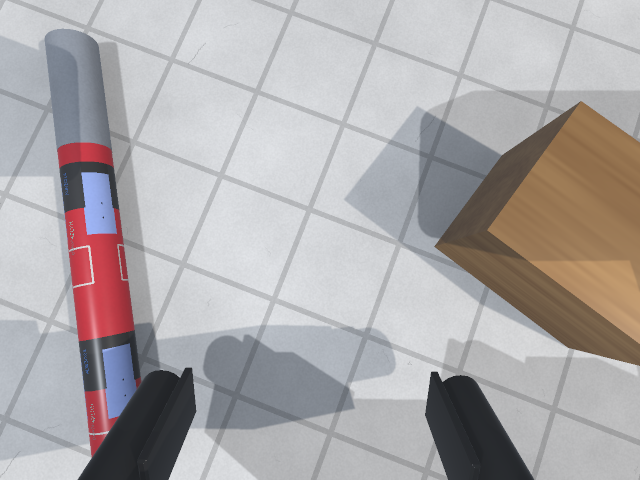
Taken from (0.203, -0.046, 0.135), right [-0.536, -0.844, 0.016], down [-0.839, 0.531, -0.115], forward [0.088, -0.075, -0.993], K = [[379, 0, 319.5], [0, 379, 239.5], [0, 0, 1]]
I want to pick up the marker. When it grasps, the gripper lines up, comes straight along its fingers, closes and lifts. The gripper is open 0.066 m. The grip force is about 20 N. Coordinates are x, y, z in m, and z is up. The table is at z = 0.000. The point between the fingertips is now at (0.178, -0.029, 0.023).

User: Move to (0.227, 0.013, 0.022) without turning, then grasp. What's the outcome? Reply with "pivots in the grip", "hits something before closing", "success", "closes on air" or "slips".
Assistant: closes on air

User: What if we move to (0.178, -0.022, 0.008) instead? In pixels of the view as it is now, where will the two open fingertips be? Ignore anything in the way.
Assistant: (190, 388) and (395, 392)

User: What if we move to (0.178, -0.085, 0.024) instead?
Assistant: (361, 282) and (585, 286)
